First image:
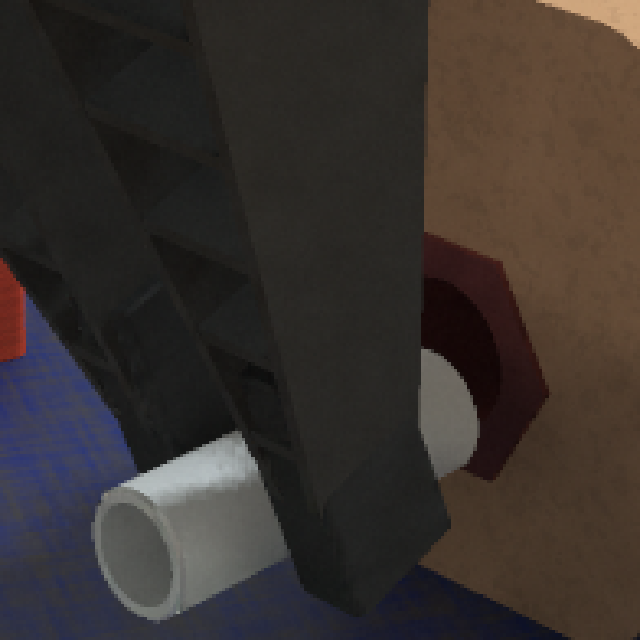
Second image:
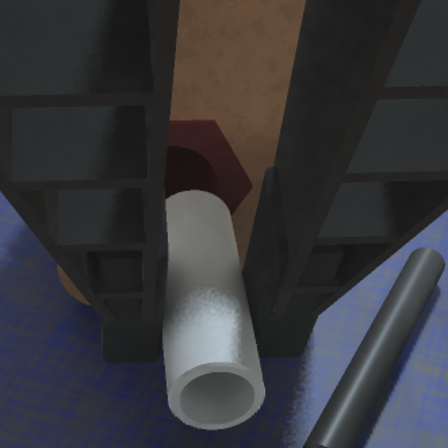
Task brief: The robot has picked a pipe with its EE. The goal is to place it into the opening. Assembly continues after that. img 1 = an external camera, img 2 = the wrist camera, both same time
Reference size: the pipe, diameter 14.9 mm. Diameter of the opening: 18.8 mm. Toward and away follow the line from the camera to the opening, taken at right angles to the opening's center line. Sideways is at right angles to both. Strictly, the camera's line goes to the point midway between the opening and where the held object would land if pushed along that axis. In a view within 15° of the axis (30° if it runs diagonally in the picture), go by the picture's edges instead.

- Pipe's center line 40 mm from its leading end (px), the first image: x=174, y=536
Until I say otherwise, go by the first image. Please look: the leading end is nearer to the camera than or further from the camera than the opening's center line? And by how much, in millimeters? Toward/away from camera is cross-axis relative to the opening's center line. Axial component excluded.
Nearer, 1 mm
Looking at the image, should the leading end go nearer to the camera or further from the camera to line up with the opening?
Further
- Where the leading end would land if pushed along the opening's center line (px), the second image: x=188, y=205
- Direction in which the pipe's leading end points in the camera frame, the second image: [-0.05, -0.68, 0.73]
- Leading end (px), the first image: x=431, y=409
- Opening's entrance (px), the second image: x=168, y=189
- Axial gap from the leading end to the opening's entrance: 6 mm
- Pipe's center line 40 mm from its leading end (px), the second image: x=213, y=373
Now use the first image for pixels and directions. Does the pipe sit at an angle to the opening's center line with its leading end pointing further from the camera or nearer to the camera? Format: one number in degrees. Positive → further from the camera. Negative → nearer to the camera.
-1
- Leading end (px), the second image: x=191, y=223
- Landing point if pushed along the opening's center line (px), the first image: x=465, y=392
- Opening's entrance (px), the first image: x=442, y=353
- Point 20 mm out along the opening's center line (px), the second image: x=178, y=253
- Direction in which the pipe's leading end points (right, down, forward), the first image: [0.65, -0.17, 0.74]
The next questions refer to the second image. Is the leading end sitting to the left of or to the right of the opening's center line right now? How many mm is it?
Right, 3 mm
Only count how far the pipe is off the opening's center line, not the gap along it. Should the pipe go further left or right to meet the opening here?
left
